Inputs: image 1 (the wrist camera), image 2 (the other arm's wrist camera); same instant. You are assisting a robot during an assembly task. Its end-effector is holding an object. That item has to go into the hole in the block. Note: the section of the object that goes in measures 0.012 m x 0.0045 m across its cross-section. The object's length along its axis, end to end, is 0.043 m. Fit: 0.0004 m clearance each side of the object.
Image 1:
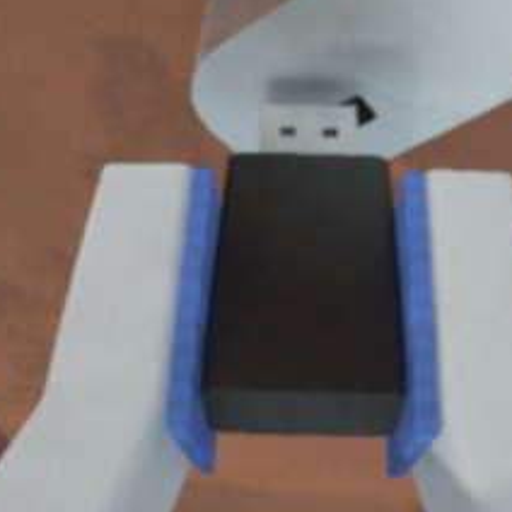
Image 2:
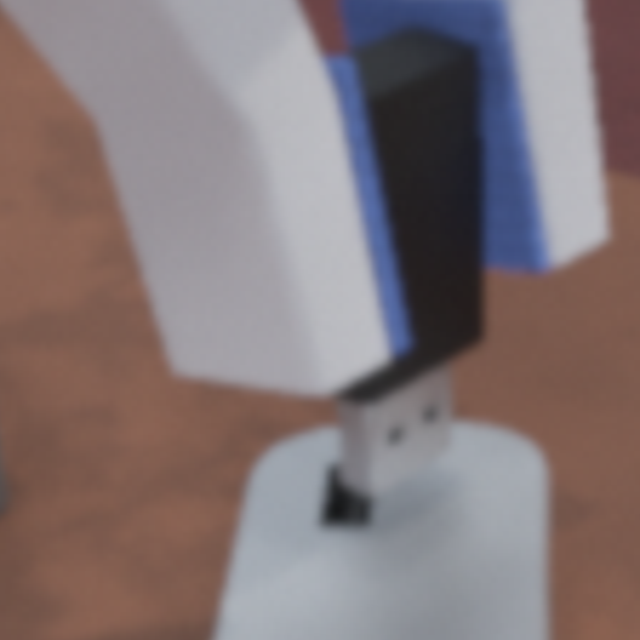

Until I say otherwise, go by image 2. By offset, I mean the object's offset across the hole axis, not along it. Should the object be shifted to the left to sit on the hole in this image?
Yes

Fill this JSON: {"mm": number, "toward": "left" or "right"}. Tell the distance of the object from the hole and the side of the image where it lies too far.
{"mm": 5.1, "toward": "right"}

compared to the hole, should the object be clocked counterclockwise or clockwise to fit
counterclockwise

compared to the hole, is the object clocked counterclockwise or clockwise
clockwise

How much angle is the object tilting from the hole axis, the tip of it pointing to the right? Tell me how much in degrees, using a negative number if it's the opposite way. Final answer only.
-2

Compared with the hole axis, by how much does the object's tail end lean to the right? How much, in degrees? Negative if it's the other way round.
+2
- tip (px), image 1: (309, 117)
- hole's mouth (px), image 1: (331, 126)
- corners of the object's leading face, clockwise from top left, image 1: (263, 103), (356, 105), (354, 131), (264, 129)
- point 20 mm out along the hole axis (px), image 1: (336, 236)
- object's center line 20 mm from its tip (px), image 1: (307, 229)
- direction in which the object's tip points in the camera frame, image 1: [0.03, -0.78, 0.63]
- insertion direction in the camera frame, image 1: [0.00, -0.79, 0.61]
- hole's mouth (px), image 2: (348, 494)
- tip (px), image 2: (397, 467)
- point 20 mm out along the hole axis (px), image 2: (332, 317)
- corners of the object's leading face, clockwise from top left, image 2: (340, 484), (419, 437), (453, 451), (374, 499)
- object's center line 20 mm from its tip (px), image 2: (391, 288)
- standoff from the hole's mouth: 3.0 mm
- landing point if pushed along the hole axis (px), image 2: (399, 492)
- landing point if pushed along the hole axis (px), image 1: (309, 103)

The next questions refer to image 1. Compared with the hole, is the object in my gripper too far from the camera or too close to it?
It's too close to the camera.

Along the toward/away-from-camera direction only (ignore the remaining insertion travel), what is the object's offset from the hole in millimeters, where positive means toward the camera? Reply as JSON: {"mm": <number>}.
{"mm": 4.2}
